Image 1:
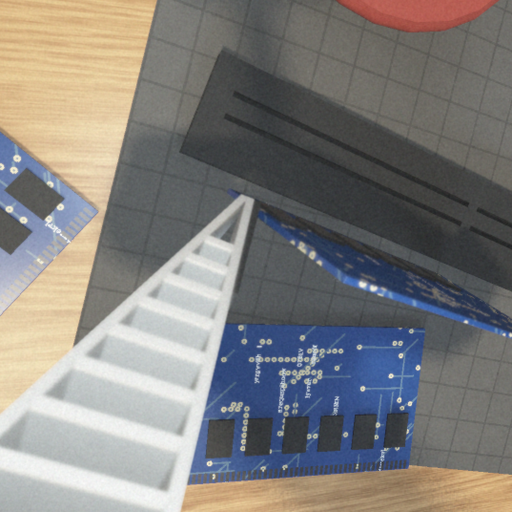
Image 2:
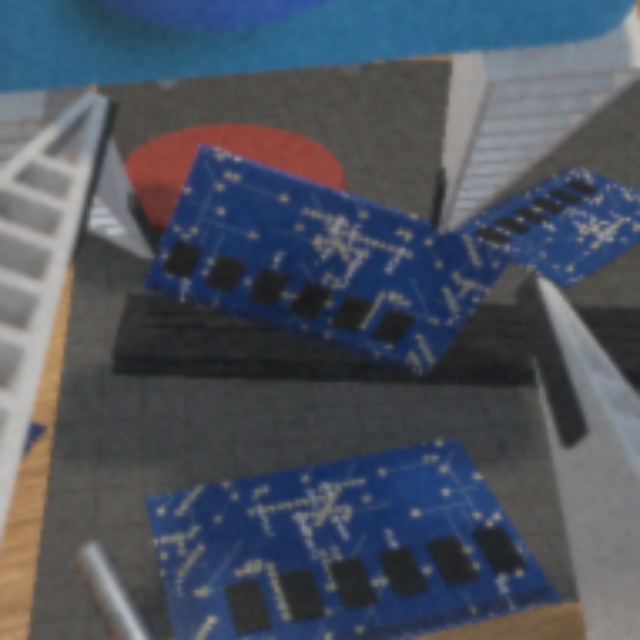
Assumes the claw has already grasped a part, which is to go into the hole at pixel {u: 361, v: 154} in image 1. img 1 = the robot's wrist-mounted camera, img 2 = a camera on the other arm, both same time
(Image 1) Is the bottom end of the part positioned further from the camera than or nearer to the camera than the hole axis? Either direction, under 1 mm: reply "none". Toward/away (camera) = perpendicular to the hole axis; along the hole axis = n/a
Nearer

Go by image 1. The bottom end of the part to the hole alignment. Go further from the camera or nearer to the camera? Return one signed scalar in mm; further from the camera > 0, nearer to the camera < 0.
7.3

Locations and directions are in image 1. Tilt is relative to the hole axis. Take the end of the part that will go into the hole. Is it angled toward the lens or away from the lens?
Toward the lens

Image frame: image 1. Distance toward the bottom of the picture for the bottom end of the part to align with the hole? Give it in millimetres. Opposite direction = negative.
-29.7

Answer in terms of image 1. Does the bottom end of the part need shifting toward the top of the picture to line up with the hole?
Yes

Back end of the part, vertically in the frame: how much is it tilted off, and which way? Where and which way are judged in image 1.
15°, down

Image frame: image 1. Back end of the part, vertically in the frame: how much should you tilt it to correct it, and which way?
15°, up

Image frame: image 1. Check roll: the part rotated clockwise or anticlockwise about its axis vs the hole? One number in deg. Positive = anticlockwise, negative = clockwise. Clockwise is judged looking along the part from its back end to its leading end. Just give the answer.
-1

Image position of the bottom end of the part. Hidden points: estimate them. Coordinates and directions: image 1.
[350, 240]

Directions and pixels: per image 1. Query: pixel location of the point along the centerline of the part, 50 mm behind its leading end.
[455, 309]

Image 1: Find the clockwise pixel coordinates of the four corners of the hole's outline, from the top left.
[240, 93], [464, 200], [463, 205], [238, 99]

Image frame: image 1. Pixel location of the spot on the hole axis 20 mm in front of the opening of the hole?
[384, 152]

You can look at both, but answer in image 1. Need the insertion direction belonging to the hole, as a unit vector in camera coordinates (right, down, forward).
[-0.35, -0.11, 0.93]

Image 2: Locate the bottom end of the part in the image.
[287, 331]

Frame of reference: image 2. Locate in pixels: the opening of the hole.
[280, 316]

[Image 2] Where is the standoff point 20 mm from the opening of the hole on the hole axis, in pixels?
[282, 269]

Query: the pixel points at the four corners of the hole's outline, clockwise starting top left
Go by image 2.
[151, 311], [409, 318], [410, 321], [151, 314]

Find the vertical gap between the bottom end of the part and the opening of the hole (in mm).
16.6 mm

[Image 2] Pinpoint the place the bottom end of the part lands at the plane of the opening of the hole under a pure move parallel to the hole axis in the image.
[285, 372]

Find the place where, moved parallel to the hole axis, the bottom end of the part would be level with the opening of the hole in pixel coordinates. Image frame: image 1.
[333, 235]

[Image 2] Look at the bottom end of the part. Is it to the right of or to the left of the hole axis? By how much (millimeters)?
Right, 2.5 mm

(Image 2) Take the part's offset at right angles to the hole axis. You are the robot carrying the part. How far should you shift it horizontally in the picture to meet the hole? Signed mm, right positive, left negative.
-2.5 mm

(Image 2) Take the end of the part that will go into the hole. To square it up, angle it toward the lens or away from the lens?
Toward the lens

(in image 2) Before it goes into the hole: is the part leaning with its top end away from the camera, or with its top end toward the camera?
toward
